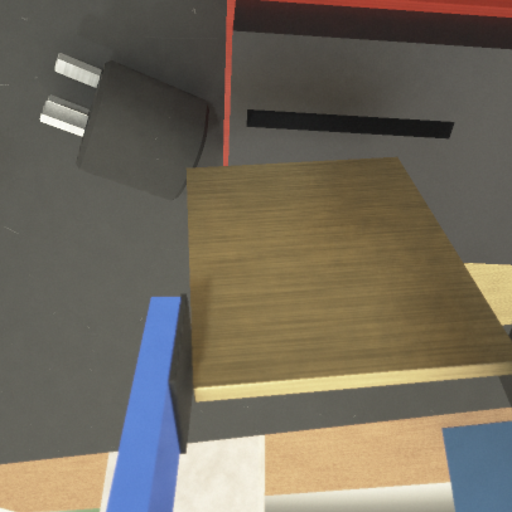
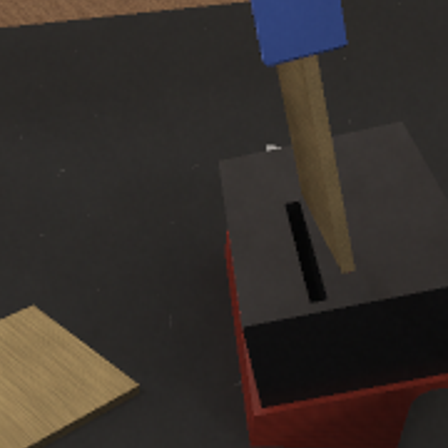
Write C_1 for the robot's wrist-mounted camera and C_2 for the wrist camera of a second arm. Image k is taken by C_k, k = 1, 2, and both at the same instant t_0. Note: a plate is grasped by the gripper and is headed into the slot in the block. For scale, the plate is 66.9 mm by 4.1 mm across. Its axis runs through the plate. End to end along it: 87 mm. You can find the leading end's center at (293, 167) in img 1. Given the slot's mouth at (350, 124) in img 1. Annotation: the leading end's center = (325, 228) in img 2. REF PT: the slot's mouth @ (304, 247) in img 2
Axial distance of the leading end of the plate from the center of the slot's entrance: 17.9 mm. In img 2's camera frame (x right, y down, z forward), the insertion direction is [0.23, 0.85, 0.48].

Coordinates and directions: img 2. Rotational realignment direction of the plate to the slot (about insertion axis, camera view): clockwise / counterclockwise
clockwise
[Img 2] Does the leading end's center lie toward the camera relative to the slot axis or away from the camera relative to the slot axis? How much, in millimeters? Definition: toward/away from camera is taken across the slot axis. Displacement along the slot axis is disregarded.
Toward, 19 mm
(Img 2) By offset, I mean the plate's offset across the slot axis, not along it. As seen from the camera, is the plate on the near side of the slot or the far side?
near
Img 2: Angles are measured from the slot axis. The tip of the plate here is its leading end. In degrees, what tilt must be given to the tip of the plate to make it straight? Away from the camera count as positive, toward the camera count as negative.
+6°
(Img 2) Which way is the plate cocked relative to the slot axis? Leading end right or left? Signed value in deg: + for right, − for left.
1
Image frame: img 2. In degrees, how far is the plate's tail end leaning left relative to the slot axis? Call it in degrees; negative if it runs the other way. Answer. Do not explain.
1
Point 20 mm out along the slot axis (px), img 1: (358, 152)
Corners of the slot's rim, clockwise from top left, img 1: (247, 109), (454, 121), (449, 138), (246, 126)
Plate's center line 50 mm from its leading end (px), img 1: (324, 267)
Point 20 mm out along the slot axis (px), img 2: (295, 200)
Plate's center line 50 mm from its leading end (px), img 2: (299, 88)
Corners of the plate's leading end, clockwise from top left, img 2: (301, 194), (312, 191), (355, 271), (341, 274)
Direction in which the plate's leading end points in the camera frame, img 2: [0.23, 0.90, 0.38]
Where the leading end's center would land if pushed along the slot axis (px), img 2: (333, 272)
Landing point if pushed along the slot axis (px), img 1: (290, 142)
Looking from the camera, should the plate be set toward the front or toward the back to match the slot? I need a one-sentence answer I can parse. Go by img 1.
It should be set toward the front.
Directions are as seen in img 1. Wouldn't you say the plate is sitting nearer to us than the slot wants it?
No
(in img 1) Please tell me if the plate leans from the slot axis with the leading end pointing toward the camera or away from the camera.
Toward
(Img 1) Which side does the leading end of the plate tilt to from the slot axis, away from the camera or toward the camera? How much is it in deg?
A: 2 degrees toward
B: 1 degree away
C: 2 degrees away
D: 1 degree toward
A
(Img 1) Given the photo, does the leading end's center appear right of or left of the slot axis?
Left
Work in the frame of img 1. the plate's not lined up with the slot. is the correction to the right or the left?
to the right
